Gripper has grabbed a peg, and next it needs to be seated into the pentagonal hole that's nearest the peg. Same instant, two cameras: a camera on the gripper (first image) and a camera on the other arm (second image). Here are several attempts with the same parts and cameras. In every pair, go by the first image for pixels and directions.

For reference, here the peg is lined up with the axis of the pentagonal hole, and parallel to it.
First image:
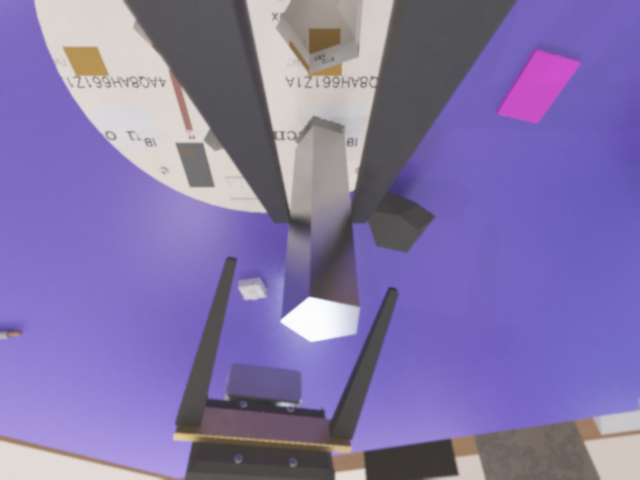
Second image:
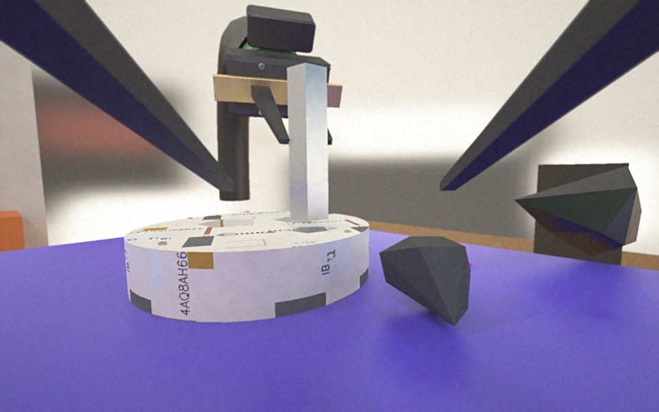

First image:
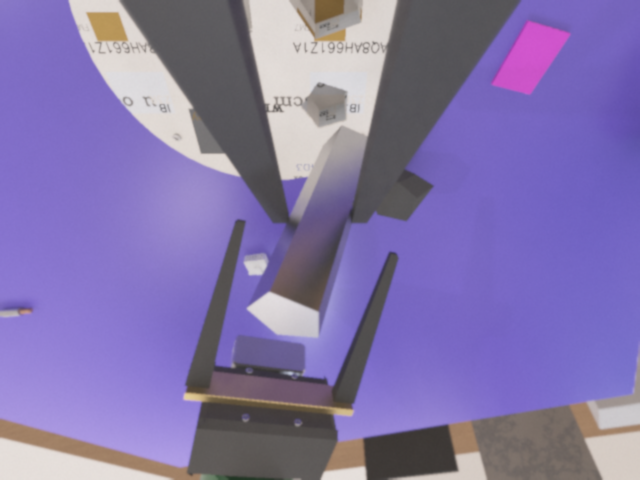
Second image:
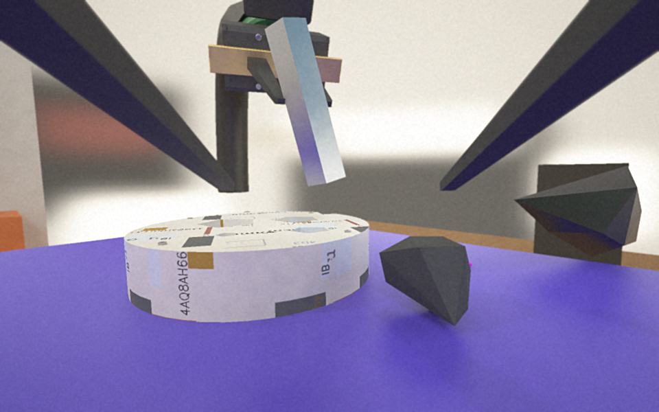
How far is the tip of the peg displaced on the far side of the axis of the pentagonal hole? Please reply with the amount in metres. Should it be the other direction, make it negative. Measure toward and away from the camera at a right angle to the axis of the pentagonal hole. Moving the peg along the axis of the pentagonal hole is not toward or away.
0.006
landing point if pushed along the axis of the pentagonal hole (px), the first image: [345, 116]
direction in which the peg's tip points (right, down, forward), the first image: [0.26, -0.71, 0.66]

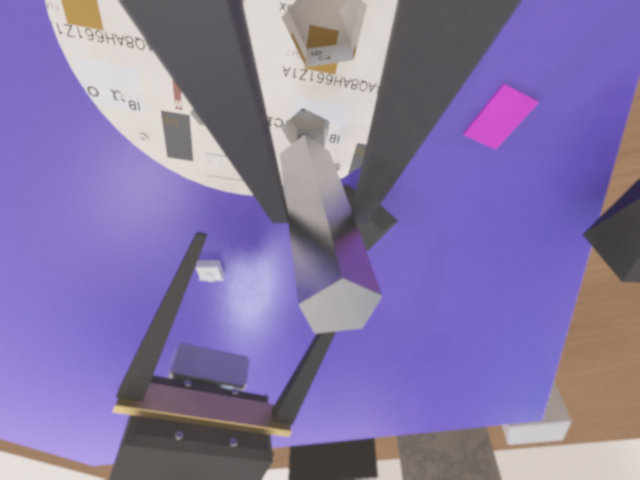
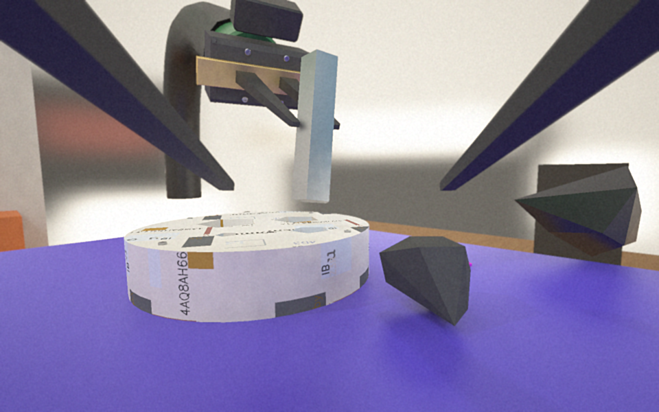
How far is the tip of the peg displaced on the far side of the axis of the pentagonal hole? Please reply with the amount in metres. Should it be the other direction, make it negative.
0.004
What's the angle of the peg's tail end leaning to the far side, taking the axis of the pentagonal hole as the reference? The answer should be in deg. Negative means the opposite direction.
-7
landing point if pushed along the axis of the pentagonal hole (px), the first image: [305, 139]
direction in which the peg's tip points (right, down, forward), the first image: [-0.14, -0.63, 0.76]
